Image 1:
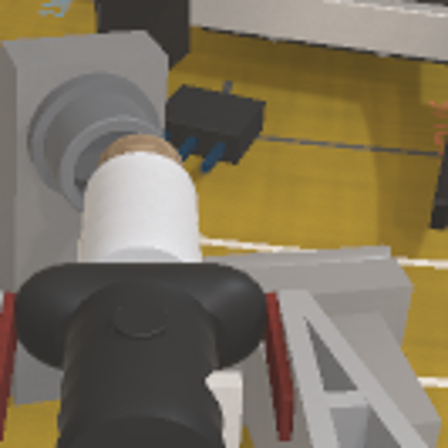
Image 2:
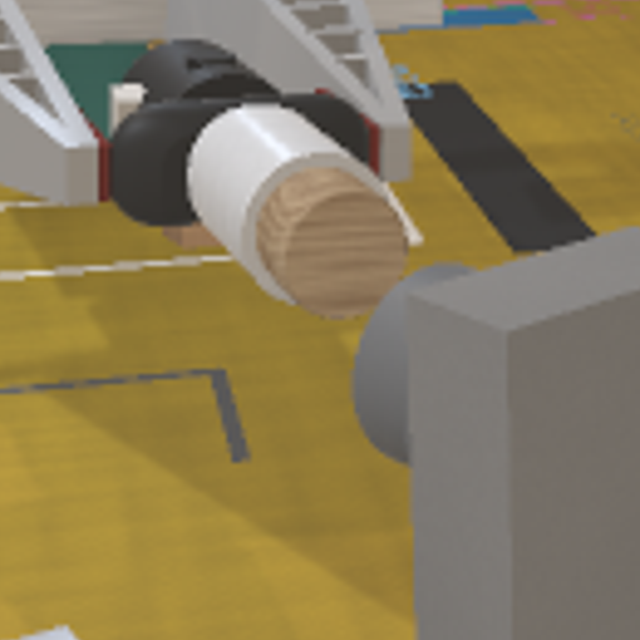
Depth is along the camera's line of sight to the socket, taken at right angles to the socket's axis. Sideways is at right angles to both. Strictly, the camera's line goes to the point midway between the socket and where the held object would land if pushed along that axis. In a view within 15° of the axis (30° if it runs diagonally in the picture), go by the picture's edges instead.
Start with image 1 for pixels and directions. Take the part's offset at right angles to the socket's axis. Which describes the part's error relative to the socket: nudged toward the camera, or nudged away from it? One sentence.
It's nudged toward the camera.
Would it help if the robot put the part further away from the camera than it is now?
Yes
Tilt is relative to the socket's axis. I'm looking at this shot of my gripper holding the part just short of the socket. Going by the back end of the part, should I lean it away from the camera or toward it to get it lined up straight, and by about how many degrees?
Away from the camera, 10°
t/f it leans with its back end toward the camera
true
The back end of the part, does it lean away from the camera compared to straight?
No
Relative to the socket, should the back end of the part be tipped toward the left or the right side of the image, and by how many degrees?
Toward the right side, 16 degrees
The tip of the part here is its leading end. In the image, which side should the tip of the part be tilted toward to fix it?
Left
